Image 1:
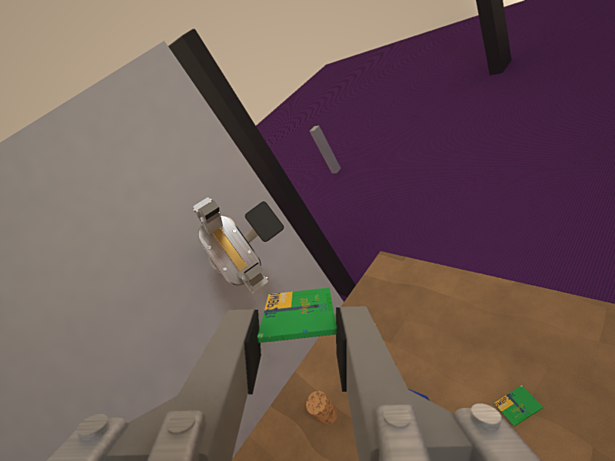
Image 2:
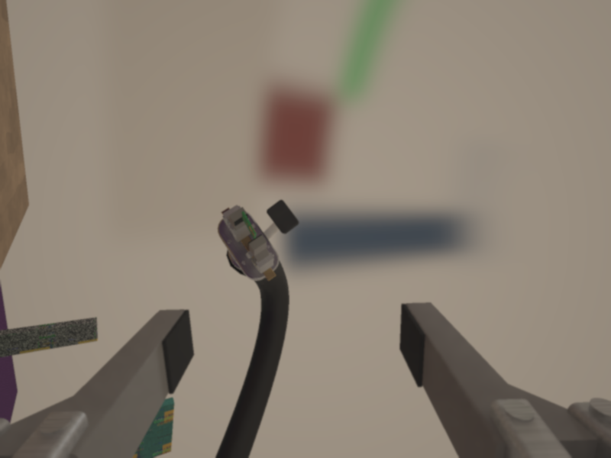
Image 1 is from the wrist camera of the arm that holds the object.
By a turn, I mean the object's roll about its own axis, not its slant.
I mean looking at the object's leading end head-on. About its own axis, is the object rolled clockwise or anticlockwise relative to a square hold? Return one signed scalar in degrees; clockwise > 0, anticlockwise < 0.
5
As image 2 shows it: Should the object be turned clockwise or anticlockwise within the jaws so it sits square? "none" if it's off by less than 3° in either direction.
anticlockwise
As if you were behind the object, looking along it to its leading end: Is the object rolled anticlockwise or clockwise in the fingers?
anticlockwise
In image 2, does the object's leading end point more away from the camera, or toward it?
toward
